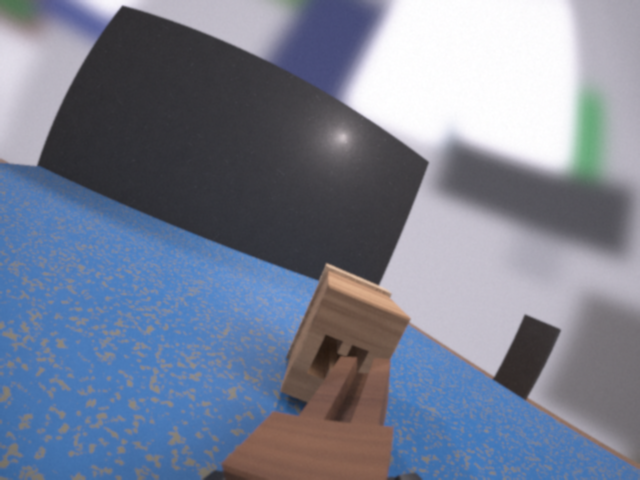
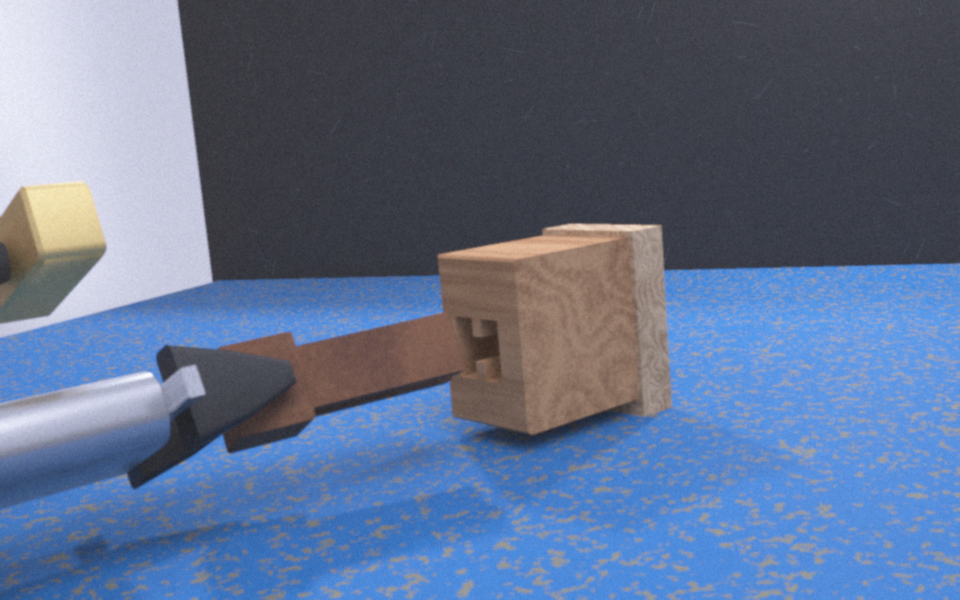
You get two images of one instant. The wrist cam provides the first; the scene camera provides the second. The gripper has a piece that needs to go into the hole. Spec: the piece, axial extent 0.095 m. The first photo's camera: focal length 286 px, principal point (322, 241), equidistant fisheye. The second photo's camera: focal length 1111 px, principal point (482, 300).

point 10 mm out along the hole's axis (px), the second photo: (461, 354)
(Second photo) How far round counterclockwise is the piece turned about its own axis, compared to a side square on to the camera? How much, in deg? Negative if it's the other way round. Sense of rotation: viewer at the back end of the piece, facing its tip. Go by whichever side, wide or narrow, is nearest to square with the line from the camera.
11
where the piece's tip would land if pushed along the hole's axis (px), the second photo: (494, 336)
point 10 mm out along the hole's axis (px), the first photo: (338, 370)
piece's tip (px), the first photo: (365, 379)
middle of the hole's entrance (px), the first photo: (337, 362)
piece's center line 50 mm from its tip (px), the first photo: (343, 435)
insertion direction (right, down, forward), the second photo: [0.75, -0.17, 0.64]
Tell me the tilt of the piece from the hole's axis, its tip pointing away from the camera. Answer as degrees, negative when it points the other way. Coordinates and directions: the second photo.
-16
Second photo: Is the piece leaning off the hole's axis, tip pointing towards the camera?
yes
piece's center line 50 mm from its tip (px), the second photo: (334, 375)
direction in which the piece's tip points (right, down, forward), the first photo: [0.28, 0.04, 0.96]
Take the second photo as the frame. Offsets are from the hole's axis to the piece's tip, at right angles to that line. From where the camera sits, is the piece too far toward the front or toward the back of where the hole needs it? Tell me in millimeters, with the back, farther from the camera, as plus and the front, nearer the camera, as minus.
-12.5 mm
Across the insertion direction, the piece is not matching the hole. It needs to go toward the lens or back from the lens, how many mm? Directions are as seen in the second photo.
Back from the lens, 12.5 mm.
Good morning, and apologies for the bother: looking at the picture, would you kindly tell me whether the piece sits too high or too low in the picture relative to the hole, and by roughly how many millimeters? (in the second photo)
Too high, by 3.9 mm
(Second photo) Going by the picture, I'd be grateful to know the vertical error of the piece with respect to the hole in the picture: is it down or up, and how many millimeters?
Up, 3.9 mm
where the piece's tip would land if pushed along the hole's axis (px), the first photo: (359, 359)
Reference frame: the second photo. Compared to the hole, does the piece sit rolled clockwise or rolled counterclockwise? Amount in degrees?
counterclockwise, 25°
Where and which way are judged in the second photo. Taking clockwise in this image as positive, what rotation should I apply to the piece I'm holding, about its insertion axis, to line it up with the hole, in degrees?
+25°
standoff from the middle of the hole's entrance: 25.3 mm
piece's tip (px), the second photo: (448, 347)
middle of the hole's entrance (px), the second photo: (478, 349)
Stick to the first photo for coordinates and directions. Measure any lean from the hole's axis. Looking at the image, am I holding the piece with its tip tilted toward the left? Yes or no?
No
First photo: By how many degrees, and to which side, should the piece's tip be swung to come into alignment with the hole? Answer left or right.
15 degrees, left
